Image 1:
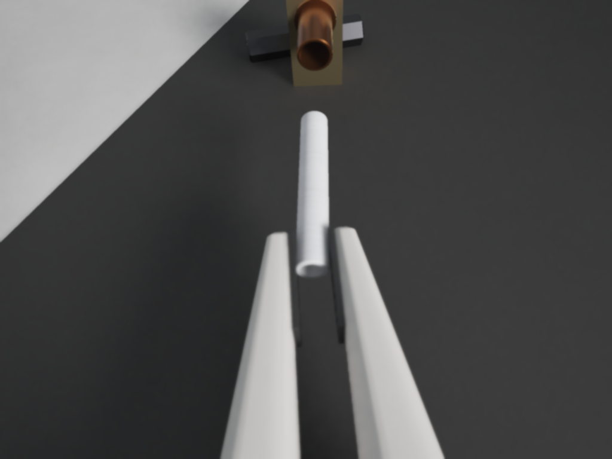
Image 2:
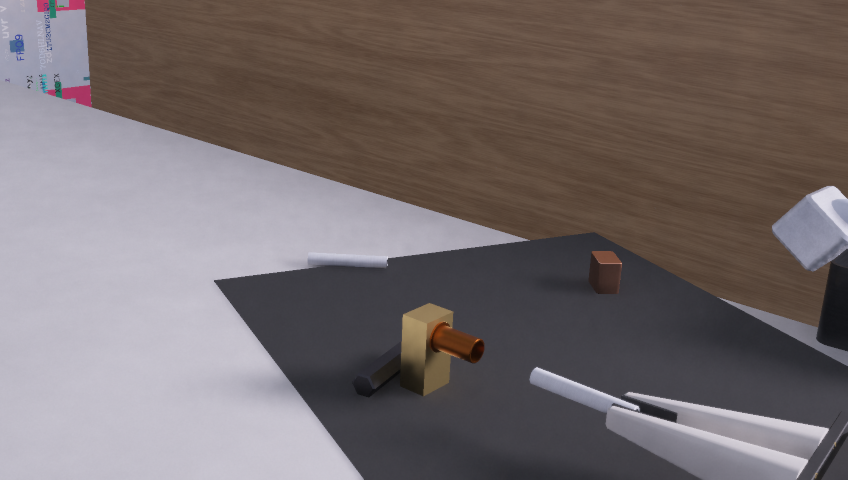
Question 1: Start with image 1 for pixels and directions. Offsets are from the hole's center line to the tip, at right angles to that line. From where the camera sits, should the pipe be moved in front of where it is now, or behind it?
in front

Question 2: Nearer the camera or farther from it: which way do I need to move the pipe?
Nearer the camera.

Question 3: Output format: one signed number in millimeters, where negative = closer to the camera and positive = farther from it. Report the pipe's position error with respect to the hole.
1
